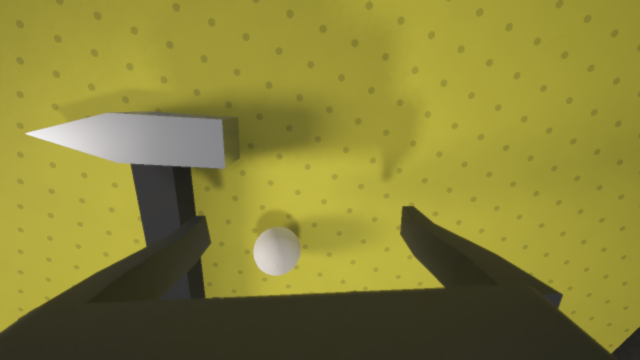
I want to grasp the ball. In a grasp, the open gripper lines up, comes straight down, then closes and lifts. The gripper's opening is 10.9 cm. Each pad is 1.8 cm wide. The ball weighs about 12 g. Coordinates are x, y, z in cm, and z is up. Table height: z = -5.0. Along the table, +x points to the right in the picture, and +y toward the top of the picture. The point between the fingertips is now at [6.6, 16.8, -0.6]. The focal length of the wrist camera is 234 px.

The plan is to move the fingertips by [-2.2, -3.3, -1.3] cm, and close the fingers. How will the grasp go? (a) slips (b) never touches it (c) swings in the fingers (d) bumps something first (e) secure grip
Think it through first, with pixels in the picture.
Open fingertips: [191, 263] and [356, 256]
Their height above the table: 3.1 cm
Way in: clear.
The fingers overlap it by 0.3 cm from their tips.
They meet a corner or a slope.
That's too steep for friction to hold.
Answer: a

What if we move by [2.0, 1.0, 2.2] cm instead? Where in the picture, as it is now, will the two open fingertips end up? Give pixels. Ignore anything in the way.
[226, 233] and [461, 222]

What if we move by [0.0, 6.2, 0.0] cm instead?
[189, 115] and [414, 105]

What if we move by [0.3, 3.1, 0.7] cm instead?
[198, 181] and [417, 171]

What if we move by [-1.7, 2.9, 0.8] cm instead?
[157, 186] and [378, 176]

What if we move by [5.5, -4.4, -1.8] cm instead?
[307, 272] and [463, 264]
